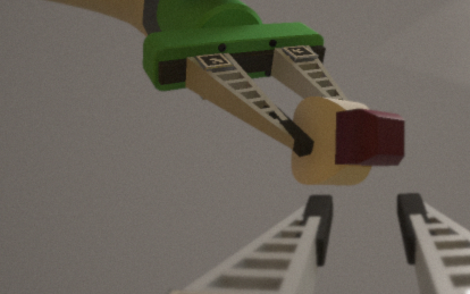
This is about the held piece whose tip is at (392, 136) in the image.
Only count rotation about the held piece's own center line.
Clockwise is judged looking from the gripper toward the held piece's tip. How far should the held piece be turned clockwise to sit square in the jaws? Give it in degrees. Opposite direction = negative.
15

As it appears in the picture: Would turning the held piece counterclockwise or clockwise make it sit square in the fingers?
counterclockwise
